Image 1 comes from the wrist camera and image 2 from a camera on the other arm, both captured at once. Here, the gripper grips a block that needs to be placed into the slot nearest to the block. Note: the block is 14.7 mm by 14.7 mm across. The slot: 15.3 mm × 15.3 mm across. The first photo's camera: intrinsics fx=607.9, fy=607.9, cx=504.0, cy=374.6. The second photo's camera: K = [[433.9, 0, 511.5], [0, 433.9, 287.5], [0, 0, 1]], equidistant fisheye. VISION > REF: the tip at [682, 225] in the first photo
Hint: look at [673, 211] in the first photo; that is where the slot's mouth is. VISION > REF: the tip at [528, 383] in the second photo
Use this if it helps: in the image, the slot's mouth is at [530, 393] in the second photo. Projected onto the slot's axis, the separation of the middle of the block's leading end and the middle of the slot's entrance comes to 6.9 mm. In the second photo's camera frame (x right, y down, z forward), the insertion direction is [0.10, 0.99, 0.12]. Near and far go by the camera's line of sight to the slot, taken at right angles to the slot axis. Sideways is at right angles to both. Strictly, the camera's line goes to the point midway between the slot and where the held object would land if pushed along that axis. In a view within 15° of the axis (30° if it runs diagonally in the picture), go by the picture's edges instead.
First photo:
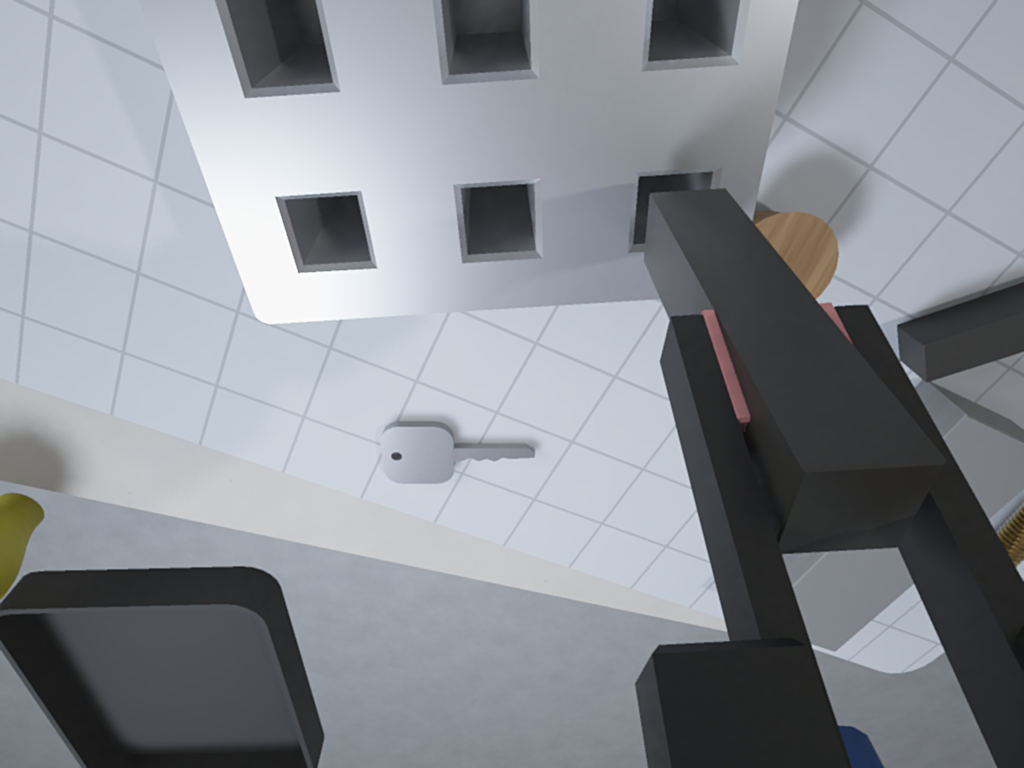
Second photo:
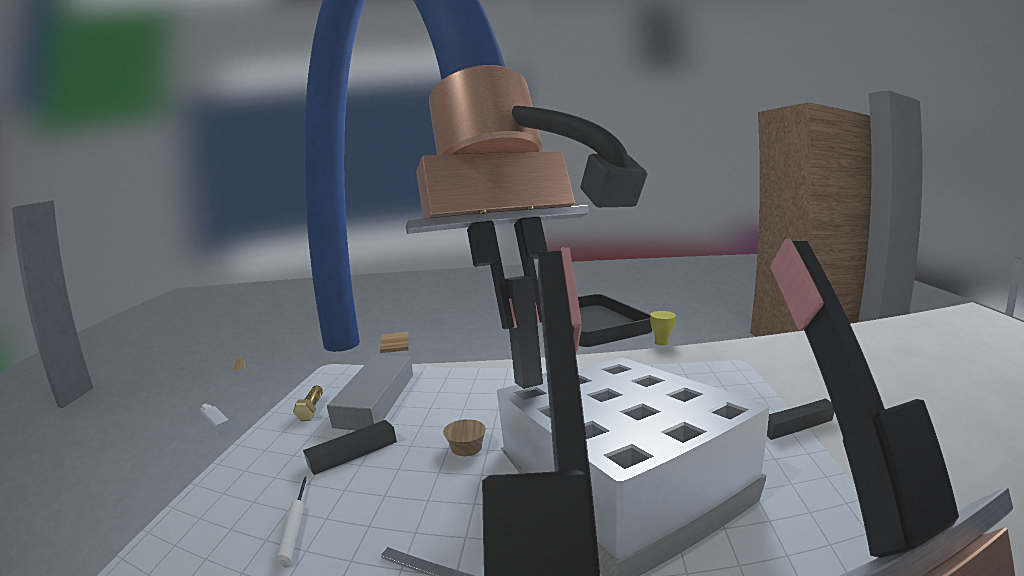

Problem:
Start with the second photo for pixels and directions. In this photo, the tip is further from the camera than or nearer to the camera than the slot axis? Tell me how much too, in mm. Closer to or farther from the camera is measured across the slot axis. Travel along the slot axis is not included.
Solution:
0 mm
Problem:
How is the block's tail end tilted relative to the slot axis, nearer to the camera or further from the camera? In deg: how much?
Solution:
0°
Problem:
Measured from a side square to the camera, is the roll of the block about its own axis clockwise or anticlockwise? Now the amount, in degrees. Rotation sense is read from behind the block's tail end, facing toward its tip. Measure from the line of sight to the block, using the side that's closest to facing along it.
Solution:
Anticlockwise, 23°
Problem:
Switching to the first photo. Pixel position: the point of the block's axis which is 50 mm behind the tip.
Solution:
[774, 379]
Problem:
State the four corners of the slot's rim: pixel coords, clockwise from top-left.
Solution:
[639, 178], [715, 173], [704, 242], [634, 247]
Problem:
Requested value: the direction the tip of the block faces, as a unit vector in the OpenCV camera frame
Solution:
[-0.03, -0.62, 0.78]
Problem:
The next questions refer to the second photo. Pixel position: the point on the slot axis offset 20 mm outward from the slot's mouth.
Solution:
[527, 365]
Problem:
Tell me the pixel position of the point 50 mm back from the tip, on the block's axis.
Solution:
[521, 312]
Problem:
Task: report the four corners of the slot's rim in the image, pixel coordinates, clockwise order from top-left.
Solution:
[515, 392], [535, 387], [544, 393], [524, 398]
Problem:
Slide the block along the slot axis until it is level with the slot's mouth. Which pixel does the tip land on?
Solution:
[529, 393]
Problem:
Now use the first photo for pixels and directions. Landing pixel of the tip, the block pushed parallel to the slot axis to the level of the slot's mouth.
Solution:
[674, 211]
